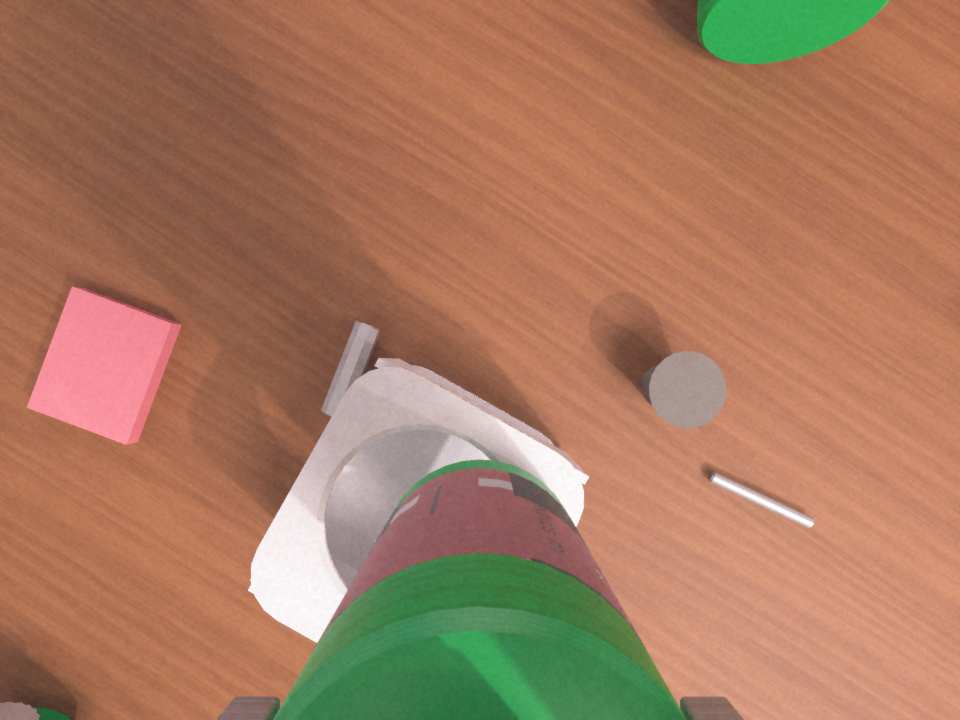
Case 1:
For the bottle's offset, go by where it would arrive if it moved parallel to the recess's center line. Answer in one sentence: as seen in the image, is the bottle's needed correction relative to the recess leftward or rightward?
Its needed correction is leftward.
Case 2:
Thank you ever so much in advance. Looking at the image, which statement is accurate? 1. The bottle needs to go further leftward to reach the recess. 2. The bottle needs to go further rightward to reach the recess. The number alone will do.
1
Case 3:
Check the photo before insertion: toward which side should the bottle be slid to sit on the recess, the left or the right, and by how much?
The left, 21.0 mm
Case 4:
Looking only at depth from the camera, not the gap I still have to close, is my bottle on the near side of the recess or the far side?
It's on the far side.
